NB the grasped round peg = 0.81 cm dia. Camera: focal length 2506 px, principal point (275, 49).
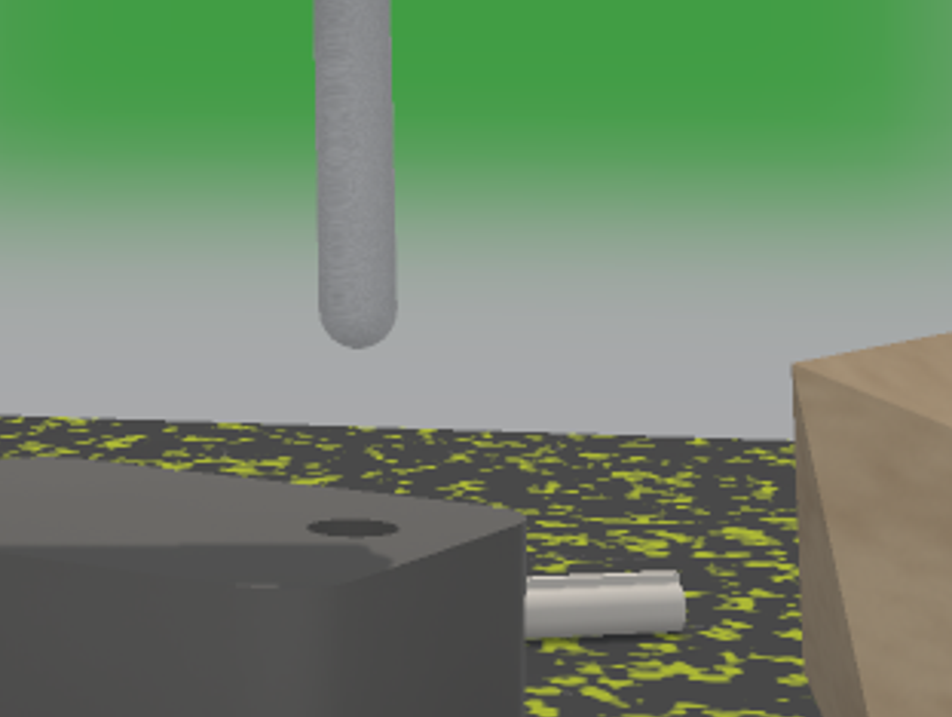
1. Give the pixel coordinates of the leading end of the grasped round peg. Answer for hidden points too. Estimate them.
(358, 348)
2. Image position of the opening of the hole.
(353, 528)
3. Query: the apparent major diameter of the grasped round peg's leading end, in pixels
36
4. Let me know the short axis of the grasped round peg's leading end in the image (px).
3
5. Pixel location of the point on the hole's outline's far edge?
(353, 519)
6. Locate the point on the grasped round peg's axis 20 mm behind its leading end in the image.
(354, 154)
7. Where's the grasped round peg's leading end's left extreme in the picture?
(340, 348)
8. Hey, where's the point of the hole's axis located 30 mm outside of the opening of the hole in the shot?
(355, 242)
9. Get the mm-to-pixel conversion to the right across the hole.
9.5
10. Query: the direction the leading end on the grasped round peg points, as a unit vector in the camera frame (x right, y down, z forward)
[0.01, 0.98, -0.20]
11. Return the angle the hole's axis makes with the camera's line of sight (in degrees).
79
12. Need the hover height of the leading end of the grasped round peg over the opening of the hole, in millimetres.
19.7
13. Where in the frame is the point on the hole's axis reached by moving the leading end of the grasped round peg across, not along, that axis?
(354, 340)
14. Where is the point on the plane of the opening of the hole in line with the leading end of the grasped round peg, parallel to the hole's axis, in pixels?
(357, 541)
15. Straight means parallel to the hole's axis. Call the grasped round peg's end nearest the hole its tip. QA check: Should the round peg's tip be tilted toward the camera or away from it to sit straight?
The tip should be tilted 12° away from the camera.
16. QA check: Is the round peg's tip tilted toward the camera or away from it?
The tip is tilted 12° toward the camera.
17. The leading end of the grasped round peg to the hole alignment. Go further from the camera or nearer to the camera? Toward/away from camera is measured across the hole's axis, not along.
further
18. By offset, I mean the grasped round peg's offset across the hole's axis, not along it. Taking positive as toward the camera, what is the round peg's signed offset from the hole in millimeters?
+7.1 mm
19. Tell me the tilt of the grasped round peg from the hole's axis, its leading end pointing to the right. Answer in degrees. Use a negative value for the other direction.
2
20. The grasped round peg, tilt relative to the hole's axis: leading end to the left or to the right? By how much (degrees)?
2° right
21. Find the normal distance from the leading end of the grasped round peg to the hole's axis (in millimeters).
7.1
